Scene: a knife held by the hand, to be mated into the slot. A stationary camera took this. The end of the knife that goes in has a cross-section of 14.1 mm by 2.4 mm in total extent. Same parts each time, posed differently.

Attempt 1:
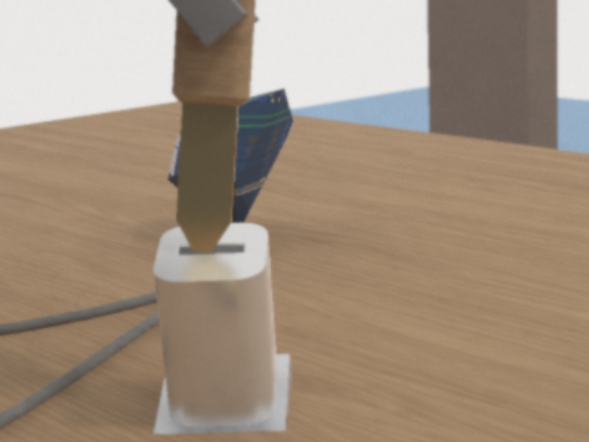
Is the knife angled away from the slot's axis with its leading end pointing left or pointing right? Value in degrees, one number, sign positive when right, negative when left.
-8.3
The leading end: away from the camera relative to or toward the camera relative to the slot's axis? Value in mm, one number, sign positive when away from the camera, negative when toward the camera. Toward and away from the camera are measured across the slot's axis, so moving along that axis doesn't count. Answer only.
-2.5
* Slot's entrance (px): [211, 248]
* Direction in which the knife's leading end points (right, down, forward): [-0.06, 0.99, 0.15]

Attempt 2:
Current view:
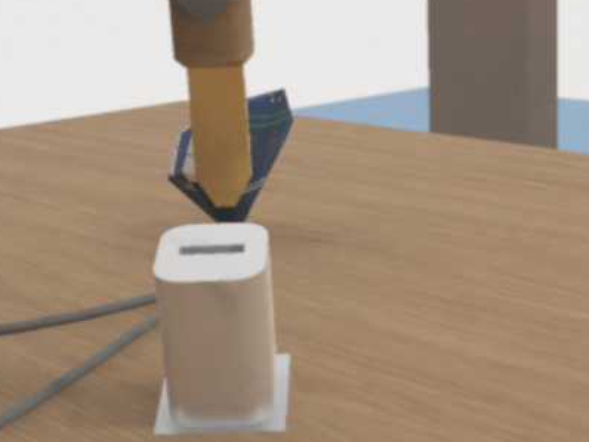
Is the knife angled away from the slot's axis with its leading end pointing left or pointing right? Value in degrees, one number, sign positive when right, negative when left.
-0.3
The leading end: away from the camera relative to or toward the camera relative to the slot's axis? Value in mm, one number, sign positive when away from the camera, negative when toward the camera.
1.5
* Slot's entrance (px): [211, 248]
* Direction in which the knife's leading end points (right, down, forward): [0.06, 0.91, 0.42]

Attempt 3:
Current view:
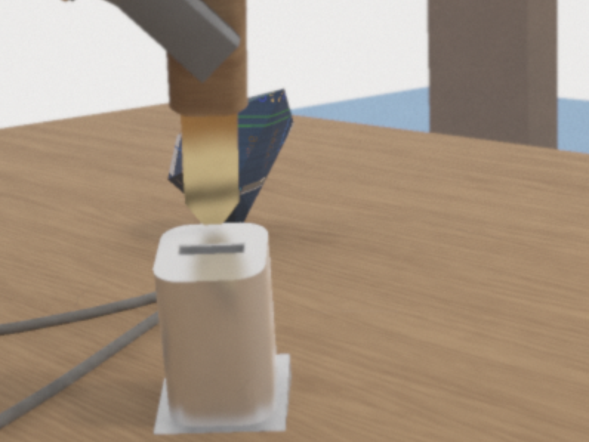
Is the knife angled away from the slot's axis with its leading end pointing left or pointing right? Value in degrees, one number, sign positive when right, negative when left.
-2.3
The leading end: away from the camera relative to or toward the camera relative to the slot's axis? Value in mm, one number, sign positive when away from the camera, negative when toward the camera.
12.2
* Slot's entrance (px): [211, 248]
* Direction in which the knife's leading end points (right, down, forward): [0.01, 0.75, 0.66]

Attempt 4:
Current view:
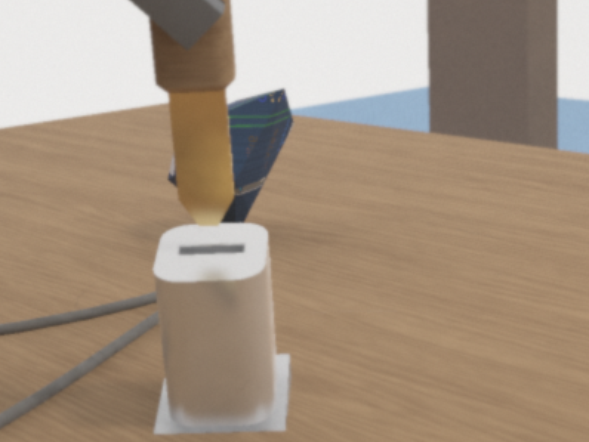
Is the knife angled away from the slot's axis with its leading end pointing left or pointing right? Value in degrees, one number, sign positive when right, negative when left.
0.0
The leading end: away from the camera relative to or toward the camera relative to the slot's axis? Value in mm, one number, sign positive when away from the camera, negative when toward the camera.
0.0
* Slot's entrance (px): [211, 248]
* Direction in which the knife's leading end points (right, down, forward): [0.06, 0.88, 0.47]

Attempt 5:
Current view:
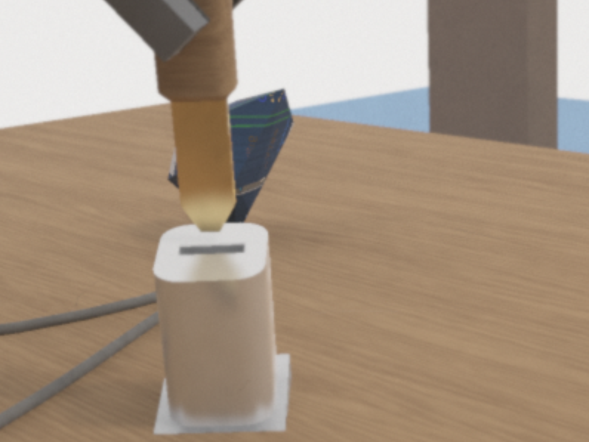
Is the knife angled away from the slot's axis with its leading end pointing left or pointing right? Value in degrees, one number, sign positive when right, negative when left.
0.0
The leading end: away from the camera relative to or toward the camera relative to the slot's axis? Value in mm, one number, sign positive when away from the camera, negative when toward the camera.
5.2
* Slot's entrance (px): [211, 248]
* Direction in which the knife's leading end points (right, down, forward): [0.06, 0.88, 0.47]

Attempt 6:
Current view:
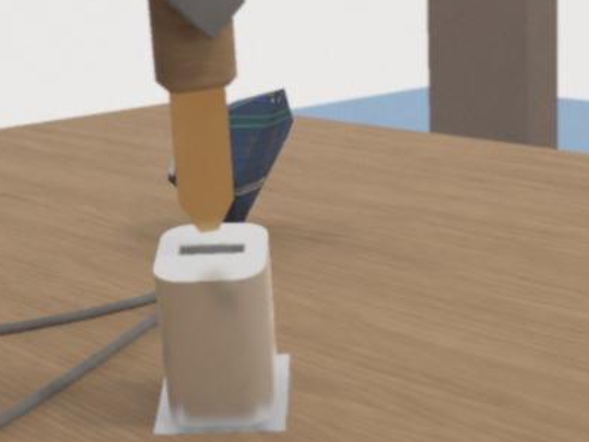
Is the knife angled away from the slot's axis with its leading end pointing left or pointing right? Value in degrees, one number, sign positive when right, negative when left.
-0.4
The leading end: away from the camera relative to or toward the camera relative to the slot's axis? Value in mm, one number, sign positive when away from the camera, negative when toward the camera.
-1.8
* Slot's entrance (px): [211, 248]
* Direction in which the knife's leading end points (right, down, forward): [0.06, 0.93, 0.37]

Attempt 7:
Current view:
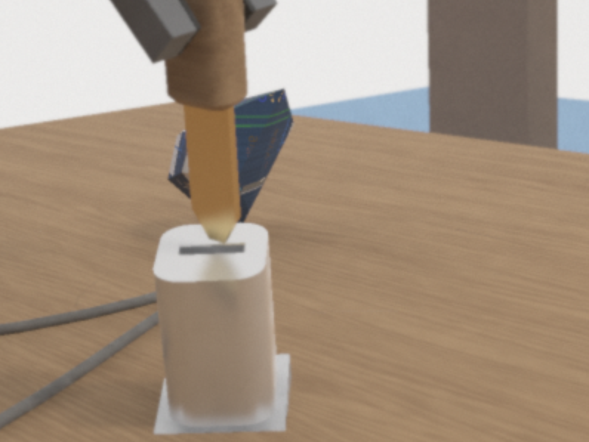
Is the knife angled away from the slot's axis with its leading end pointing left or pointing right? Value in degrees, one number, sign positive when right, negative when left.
-0.7
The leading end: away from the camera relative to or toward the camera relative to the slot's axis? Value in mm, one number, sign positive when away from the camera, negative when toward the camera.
-0.1
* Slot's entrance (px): [211, 248]
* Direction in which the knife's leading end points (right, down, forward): [0.05, 0.89, 0.46]

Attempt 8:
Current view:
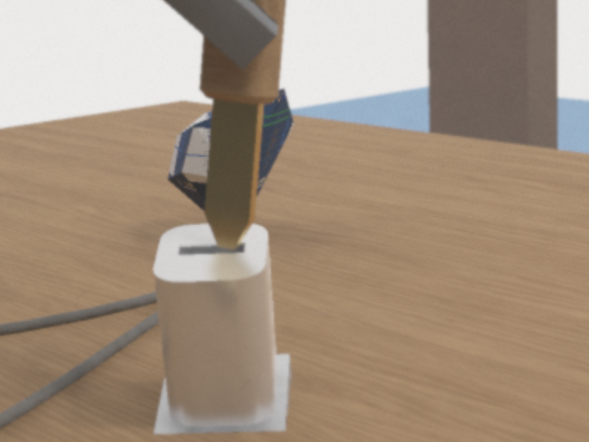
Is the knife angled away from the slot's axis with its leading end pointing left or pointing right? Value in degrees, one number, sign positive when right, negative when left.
-9.1
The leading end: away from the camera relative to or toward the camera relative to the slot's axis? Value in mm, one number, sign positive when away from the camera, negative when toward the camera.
-1.1
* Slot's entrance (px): [211, 248]
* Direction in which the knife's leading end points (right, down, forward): [-0.08, 0.98, 0.20]
